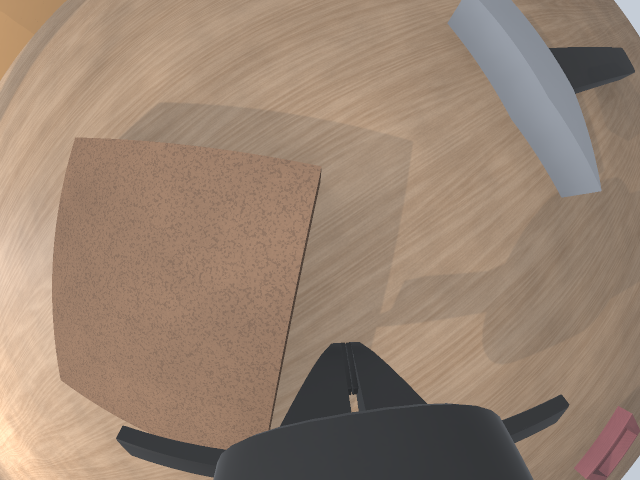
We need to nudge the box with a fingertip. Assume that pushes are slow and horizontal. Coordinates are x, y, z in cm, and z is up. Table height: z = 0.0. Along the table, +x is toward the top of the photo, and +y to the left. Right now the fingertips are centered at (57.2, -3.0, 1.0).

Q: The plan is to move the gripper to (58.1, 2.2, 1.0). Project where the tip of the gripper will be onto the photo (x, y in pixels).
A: (209, 318)

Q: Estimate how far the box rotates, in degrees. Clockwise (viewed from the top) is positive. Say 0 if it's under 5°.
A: 0

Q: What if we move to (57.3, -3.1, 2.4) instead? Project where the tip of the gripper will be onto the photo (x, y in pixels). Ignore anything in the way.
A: (351, 358)
